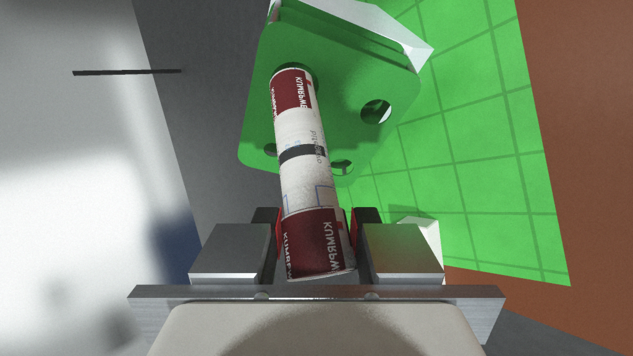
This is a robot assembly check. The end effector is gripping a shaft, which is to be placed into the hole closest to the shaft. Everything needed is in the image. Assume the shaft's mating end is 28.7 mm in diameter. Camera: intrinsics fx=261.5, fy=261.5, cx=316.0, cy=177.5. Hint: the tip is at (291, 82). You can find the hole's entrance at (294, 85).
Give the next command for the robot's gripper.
Swing the shaft's rear end 12 degrees left and 15 degrees toward the camera, pivoting on its tip. Shift the shaft 2.5 mm right and 8.1 mm away from the camera. Then slide it straight in.

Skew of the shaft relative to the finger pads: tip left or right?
Left

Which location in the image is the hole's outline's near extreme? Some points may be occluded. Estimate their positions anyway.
(297, 62)

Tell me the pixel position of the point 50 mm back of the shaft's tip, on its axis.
(301, 147)

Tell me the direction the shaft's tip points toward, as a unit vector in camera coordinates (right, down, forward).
[-0.16, -0.90, 0.41]

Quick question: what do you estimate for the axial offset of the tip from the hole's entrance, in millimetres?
11.1 mm

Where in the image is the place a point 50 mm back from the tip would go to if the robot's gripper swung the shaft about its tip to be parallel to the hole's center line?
(285, 130)

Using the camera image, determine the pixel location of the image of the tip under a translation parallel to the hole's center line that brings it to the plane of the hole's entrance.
(292, 74)

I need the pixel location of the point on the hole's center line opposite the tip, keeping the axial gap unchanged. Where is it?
(293, 94)
